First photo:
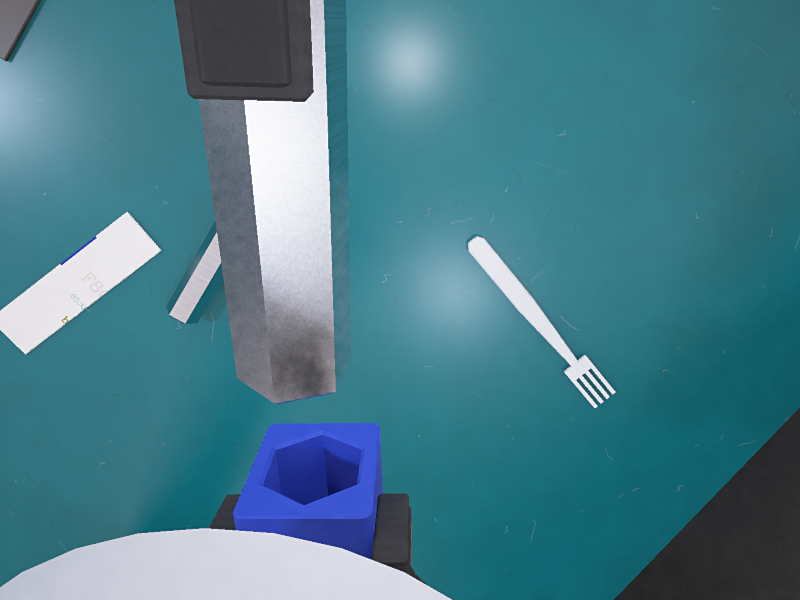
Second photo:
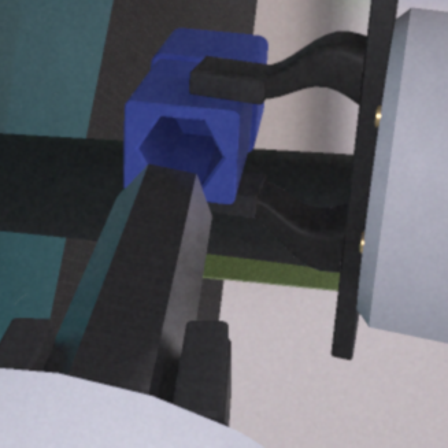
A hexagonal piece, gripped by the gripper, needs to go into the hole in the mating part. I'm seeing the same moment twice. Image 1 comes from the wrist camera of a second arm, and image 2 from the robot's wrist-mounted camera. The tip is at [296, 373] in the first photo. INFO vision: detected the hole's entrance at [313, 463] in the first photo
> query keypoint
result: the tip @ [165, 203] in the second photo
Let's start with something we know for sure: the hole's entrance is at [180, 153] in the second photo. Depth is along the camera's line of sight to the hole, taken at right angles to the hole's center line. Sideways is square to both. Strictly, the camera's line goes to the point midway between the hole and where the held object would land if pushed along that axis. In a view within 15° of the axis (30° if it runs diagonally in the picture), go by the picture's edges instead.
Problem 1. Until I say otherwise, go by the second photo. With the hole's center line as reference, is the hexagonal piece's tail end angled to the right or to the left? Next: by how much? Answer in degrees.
right, 4°
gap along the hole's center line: 22.3 mm
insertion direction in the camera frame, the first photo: [0.03, 0.92, 0.38]
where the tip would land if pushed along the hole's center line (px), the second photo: [185, 158]
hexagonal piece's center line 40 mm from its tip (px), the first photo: [280, 157]

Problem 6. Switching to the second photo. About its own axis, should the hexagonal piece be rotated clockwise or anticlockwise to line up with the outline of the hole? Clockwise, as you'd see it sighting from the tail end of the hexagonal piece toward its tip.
anticlockwise

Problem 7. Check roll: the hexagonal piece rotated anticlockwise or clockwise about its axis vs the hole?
clockwise
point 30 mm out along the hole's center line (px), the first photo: [299, 332]
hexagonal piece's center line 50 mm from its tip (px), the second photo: [122, 353]

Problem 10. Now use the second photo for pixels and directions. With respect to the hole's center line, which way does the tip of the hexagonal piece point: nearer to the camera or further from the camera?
further
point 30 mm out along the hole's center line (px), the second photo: [150, 216]

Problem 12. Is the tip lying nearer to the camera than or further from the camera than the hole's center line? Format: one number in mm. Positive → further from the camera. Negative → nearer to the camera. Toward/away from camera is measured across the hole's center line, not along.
0.5
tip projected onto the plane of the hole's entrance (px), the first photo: [307, 468]

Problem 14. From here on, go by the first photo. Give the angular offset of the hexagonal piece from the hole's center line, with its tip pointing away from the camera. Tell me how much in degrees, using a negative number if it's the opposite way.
6

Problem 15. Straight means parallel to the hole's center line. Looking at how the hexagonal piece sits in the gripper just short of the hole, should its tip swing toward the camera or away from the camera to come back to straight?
Its tip should swing 6° toward the camera.
